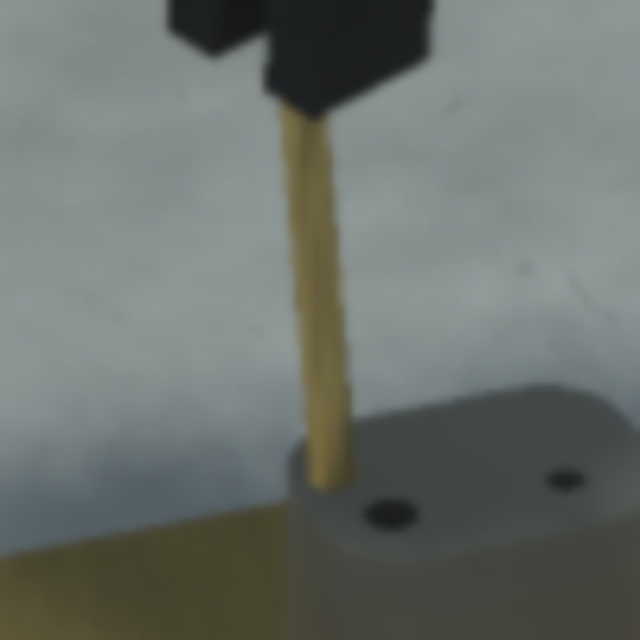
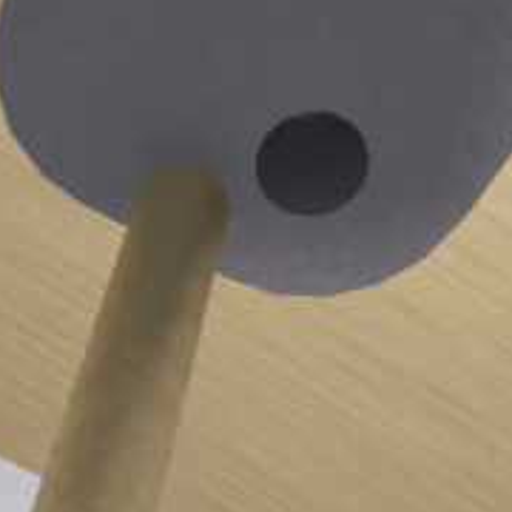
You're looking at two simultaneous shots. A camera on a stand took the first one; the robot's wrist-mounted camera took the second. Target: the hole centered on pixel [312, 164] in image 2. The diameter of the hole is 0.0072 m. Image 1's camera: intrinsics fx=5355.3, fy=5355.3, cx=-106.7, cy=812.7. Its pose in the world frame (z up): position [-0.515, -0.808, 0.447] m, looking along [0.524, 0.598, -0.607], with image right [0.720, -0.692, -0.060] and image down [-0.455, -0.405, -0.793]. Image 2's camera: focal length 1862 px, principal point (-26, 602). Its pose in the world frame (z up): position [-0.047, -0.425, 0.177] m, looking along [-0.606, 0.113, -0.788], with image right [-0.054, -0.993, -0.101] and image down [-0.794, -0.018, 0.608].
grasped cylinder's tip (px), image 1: (334, 482)
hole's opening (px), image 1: (391, 514)
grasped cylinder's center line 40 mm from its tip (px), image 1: (310, 197)
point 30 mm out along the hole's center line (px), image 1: (390, 312)
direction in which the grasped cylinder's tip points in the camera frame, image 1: [0.12, 0.84, 0.53]
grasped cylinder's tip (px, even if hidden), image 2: (184, 202)
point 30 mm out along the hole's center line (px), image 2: (336, 409)
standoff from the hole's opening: 2.0 mm
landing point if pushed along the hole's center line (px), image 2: (184, 188)
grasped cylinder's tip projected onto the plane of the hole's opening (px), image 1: (334, 496)
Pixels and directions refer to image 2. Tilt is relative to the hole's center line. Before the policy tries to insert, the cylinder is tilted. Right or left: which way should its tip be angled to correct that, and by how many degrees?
Left, 6 degrees
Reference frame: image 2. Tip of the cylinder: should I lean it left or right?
Left.
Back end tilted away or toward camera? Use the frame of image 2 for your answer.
toward
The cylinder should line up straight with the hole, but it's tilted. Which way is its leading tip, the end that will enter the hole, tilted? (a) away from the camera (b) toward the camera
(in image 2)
a
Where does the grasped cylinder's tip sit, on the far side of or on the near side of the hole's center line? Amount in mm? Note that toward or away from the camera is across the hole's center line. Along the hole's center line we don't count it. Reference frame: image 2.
far side, 1.1 mm
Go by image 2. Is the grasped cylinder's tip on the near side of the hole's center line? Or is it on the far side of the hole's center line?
far side
